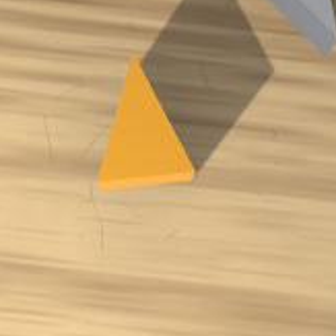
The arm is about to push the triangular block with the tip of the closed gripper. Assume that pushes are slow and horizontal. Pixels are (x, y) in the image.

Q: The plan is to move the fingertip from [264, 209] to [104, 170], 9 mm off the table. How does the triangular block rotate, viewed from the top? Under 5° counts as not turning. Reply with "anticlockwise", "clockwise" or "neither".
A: clockwise
